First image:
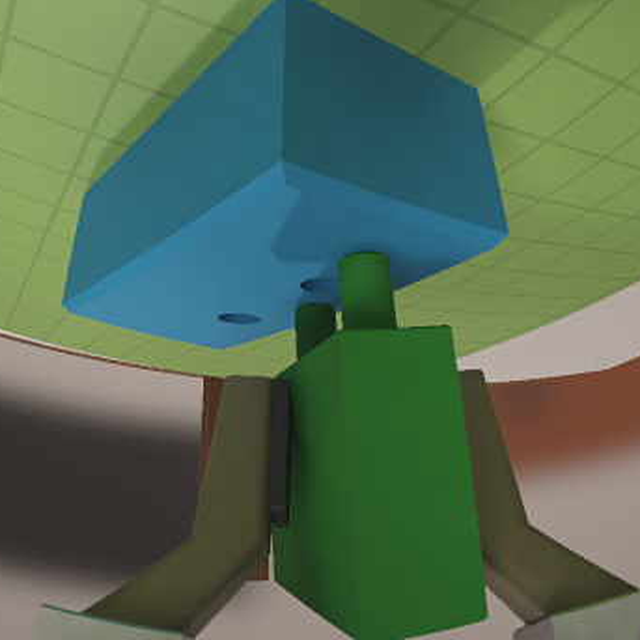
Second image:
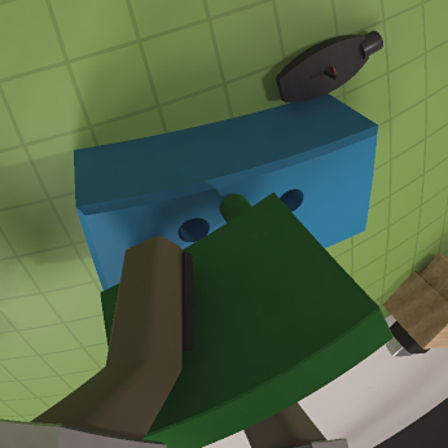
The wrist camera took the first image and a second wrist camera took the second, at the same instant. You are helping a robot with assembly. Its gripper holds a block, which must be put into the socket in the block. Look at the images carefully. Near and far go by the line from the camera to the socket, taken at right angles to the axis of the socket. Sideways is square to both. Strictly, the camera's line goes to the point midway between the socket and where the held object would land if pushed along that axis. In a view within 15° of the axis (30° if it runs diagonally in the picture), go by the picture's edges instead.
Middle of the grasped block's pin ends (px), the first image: (336, 285)
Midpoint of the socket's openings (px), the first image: (278, 304)
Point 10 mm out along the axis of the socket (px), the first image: (278, 354)
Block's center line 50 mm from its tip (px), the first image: (358, 579)
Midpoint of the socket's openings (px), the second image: (243, 216)
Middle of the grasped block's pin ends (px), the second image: (186, 232)
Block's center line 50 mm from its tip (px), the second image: (260, 384)
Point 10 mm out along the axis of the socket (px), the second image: (258, 238)
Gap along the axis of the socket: 0.6 mm
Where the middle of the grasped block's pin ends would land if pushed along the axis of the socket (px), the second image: (186, 231)
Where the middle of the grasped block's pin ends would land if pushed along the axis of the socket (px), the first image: (336, 282)
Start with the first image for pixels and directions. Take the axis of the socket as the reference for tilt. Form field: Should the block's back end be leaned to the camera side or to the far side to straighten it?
The back end should be leaned 2° to the camera side.
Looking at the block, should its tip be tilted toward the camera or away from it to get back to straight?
away
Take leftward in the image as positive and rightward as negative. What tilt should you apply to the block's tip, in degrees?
-2°
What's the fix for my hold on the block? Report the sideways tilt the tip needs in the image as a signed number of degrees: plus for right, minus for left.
2°
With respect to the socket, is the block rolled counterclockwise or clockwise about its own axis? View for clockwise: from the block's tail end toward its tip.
Counterclockwise
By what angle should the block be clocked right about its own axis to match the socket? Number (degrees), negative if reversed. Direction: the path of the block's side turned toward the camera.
+23
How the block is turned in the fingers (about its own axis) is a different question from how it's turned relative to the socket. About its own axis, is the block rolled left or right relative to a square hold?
Right
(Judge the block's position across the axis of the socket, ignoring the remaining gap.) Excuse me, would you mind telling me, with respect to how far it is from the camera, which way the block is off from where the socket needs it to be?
Too near the camera
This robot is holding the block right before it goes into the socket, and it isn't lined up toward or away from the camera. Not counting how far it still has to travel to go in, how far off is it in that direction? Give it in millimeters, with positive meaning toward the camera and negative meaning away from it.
+12.6 mm
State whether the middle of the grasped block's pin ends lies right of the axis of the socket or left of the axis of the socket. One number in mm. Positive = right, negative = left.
+10.0
